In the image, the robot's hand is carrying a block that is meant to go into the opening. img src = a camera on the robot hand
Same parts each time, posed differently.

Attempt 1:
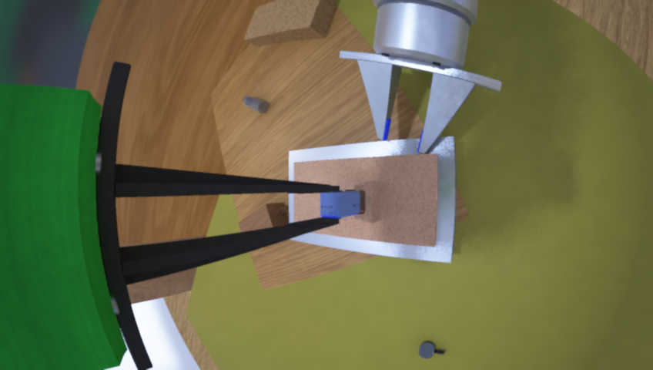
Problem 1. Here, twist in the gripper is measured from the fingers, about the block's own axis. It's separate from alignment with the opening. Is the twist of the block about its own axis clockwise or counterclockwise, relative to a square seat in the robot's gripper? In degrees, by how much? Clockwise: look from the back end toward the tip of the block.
0°

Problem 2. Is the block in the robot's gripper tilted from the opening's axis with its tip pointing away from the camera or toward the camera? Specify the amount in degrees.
0°

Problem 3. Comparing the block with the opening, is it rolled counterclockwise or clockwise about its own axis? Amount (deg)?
0°

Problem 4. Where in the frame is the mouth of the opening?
(354,201)

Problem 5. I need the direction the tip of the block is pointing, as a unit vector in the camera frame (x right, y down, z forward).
[0.57, 0.00, 0.82]

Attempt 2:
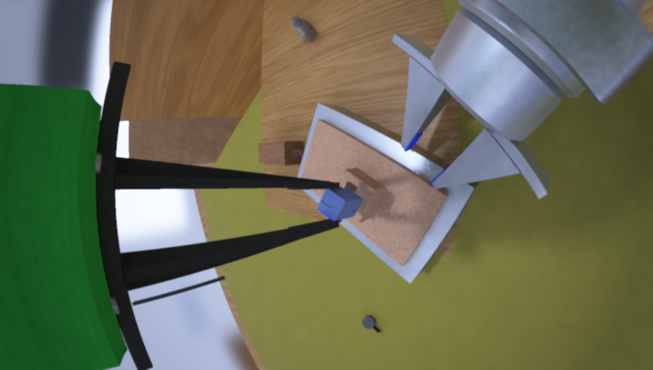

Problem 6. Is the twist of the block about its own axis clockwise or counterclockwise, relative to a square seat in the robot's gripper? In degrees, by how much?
30° clockwise

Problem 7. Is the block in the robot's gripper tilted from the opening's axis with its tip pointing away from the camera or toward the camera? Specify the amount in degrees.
13° away

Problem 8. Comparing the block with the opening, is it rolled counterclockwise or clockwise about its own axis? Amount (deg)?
1° counterclockwise

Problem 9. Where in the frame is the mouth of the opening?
(352,196)

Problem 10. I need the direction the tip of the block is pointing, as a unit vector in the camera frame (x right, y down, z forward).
[0.57, 0.00, 0.82]
